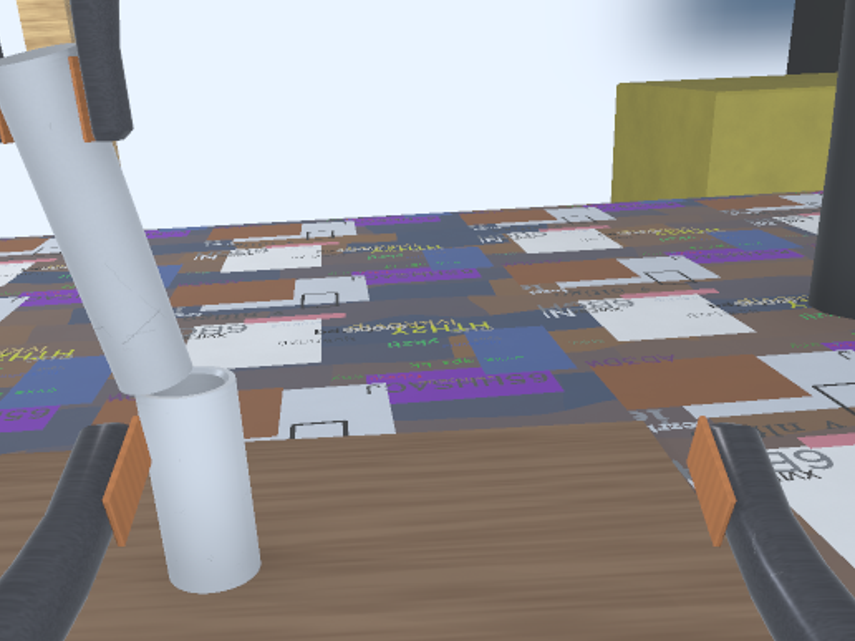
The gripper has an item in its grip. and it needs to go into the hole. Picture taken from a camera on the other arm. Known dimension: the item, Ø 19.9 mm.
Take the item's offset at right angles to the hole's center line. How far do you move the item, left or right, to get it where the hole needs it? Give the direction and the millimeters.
7 mm right

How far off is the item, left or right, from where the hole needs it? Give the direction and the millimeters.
7 mm left

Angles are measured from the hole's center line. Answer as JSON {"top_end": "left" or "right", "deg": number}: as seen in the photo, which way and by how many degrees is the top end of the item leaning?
{"top_end": "left", "deg": 10}

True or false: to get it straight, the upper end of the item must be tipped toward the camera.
False

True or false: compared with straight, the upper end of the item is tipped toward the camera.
True

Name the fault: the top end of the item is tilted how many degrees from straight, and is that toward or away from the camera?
7 degrees toward the camera
